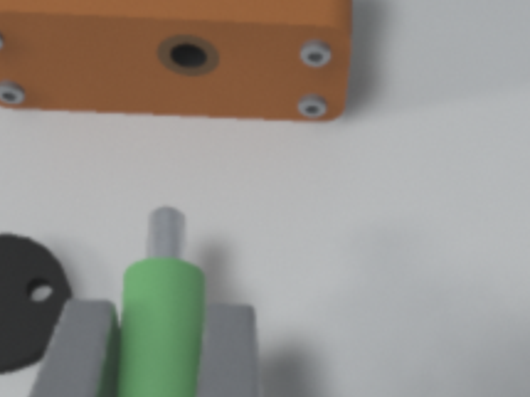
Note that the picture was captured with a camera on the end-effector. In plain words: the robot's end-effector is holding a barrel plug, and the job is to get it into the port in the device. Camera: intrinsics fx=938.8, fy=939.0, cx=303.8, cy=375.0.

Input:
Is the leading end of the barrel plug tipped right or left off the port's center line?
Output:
left
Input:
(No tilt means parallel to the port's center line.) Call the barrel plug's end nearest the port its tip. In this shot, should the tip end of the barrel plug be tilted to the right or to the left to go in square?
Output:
It should be tilted to the right.
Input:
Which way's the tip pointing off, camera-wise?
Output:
Away from the camera.
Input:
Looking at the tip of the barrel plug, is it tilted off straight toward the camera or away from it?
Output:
Away
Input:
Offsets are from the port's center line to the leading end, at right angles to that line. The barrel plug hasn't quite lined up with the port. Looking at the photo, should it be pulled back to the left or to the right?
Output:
It should be pulled back to the right.
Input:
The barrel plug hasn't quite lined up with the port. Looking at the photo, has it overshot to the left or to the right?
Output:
It has overshot to the left.
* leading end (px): (167, 213)
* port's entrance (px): (188, 55)
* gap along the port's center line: 28.9 mm
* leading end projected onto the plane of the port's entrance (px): (182, 52)
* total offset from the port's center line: 1.2 mm
